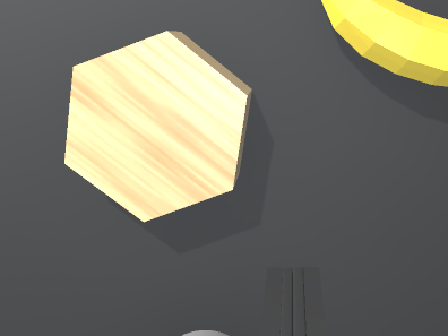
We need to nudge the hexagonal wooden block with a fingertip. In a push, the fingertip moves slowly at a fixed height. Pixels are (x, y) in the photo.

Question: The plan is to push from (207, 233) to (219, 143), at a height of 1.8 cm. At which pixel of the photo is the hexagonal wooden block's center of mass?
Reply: (162, 124)

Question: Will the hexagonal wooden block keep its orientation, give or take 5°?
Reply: No
